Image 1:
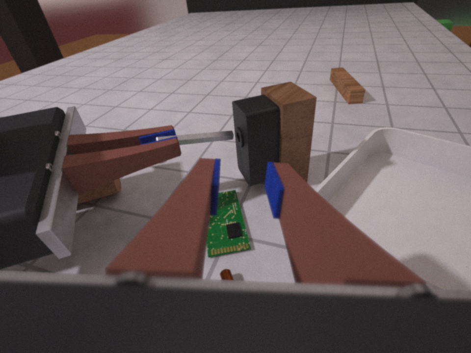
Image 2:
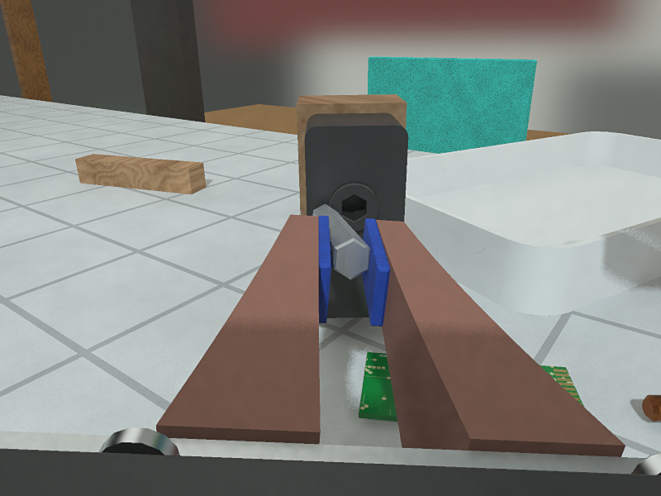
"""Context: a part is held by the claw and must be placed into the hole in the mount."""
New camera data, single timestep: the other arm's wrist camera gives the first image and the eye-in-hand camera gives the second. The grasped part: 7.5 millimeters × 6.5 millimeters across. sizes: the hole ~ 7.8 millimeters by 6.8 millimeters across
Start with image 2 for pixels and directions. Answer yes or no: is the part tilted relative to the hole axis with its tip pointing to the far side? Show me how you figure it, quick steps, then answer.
If it were straight, the part would be seen about 19° from end-on
It's seen about 9° from end-on
Its back end leans 19 - 9 = 10° to the near side, so its tip points to the far side
So: yes

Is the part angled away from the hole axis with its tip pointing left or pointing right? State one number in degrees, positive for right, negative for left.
-6

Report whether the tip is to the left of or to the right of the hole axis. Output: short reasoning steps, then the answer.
Tip at [324, 217], hole at [354, 208]
Gap along the axis ≈ 2.0 mm
Pushed straight in, it lands at [324, 214]
Its miss has a component of 30.6 px left
Scale that way ≈ 3.56 px/mm
Offset = 30.6 / 3.56 = 8.6 mm
So: left
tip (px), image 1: [231, 135]
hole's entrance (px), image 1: [238, 137]
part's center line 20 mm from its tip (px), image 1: [205, 137]
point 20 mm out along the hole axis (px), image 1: [210, 144]
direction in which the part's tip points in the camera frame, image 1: [0.91, -0.15, 0.40]
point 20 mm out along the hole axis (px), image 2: [359, 234]
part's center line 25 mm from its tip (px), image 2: [334, 232]
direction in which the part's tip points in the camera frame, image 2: [-0.10, -0.20, 0.98]
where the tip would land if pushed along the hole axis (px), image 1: [234, 134]

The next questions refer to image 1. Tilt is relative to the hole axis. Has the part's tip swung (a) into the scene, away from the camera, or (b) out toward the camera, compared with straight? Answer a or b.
a

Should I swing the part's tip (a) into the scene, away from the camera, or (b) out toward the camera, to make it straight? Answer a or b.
b
